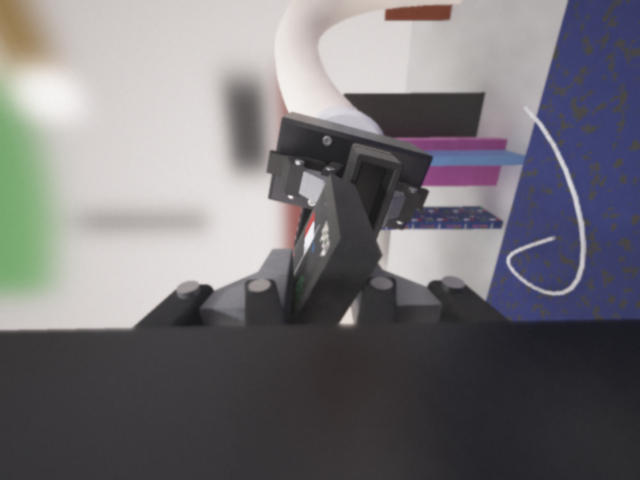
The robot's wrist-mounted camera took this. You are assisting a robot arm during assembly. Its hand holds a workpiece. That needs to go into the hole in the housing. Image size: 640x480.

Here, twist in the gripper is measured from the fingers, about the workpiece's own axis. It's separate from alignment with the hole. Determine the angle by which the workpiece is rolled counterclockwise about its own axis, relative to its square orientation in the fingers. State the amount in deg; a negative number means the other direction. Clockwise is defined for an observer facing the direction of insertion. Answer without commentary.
-26

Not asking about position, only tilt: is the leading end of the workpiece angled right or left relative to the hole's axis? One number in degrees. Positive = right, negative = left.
-2

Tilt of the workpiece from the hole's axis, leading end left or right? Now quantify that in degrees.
2° left

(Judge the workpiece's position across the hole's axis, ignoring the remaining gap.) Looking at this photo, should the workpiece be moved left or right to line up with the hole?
It should be moved right.

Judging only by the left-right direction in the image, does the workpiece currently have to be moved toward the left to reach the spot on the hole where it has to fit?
No

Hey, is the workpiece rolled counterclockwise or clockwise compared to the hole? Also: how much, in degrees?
11° clockwise

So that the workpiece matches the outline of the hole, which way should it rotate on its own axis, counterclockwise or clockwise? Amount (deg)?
11° counterclockwise
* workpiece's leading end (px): [317, 229]
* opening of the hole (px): [360, 223]
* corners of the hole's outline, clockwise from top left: [362, 162], [394, 170], [357, 274], [330, 268]
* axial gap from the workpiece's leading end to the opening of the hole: 0.0029 m
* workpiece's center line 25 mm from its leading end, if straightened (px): [314, 263]
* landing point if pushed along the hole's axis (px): [317, 226]
